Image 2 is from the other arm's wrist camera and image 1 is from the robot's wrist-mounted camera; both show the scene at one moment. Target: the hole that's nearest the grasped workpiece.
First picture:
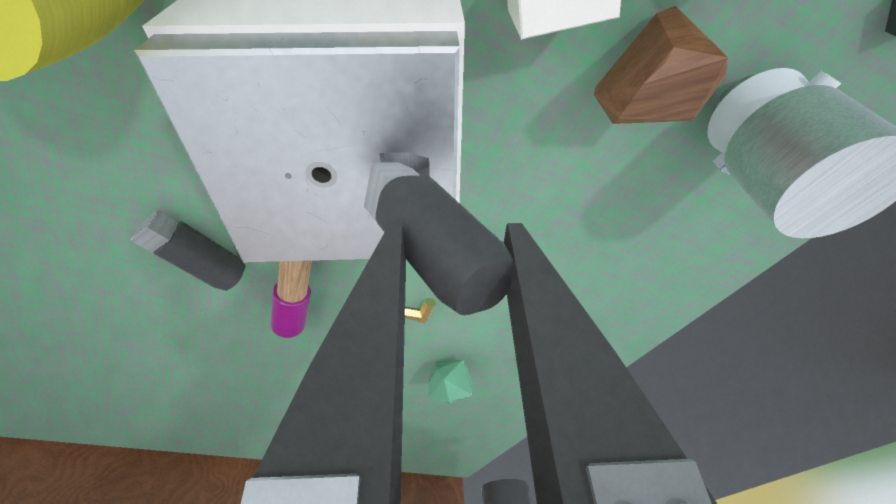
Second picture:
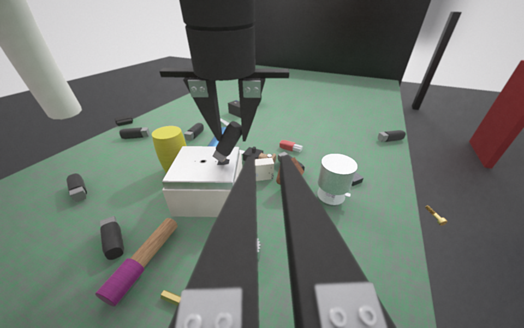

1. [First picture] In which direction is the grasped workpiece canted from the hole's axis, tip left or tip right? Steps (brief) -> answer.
Tip at (388,183)
50 mm back along its center line: (485,286)
If it were straight, that would be at (376,319)
The difference has a component of 106.8 px right
At about 4.35 px/mm, that's 106.8 / 4.35 = 24.6 mm
Its rear end leans asin(24.6 / 50) = 29° that way, so its tip points left
=> left
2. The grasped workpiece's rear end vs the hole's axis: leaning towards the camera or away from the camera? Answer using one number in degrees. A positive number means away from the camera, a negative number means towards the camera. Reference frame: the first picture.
-7
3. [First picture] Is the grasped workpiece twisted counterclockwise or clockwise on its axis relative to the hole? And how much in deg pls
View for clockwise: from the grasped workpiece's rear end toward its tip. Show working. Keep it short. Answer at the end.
Across its tip, its midline runs from (384,204) to (393,161)
Matched to the hole, that would run from (391,203) to (386,163)
So it's rolled about 19° clockwise
=> clockwise, 19°
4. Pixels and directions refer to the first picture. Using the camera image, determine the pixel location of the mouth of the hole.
(405,173)
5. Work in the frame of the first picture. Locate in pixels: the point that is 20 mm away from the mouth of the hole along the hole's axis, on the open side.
(403,214)
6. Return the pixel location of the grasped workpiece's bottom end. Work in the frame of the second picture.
(219,157)
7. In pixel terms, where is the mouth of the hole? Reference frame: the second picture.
(223,161)
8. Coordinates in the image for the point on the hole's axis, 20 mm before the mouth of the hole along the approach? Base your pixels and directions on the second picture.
(222,148)
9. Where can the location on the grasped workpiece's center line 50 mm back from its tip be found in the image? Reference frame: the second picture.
(236,126)
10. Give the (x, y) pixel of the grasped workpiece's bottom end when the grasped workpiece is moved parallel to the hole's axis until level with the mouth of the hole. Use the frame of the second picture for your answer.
(219,161)
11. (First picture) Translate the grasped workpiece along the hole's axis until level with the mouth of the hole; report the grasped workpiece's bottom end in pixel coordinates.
(389,172)
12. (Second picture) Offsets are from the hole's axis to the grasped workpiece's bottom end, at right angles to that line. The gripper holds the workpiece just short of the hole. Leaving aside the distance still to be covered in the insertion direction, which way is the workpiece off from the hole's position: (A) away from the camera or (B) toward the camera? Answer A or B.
A
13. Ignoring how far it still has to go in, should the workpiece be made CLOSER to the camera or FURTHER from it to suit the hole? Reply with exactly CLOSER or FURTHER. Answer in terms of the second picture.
CLOSER
